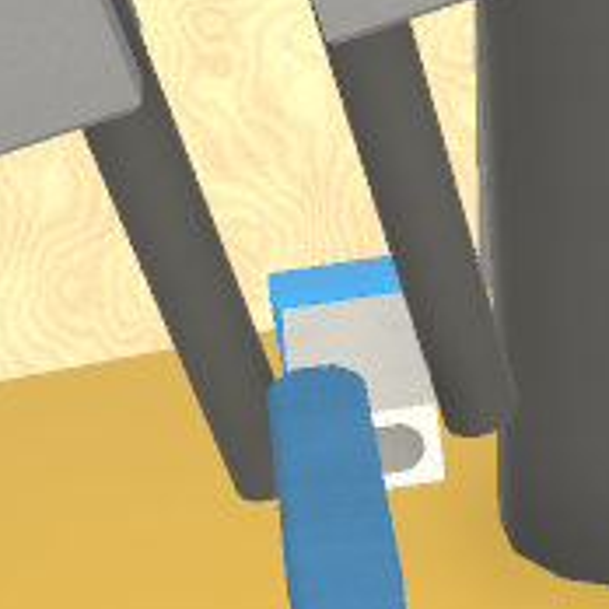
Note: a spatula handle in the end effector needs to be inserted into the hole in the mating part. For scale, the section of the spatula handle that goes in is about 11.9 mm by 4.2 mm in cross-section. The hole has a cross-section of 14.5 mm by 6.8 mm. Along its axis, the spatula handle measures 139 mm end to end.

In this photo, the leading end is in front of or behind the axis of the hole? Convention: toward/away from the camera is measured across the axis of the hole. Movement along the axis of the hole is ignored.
in front
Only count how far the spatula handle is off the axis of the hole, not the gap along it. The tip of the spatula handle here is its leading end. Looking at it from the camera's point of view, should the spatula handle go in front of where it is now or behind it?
behind
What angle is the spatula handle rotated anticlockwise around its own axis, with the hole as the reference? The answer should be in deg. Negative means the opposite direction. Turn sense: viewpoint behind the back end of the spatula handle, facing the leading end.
-2
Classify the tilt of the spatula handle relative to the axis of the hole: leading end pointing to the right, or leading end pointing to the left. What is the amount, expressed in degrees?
1 deg left
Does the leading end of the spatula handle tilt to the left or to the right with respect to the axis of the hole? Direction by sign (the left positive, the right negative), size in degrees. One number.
1
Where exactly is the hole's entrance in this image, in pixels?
(369, 452)
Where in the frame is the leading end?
(314, 376)
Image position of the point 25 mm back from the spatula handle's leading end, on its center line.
(328, 474)
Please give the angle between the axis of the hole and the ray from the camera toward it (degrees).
27
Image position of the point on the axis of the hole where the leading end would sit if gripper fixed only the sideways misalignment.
(372, 475)
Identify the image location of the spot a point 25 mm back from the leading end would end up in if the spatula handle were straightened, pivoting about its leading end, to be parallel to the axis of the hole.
(324, 473)
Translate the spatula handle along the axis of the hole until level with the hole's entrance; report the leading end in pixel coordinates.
(312, 354)
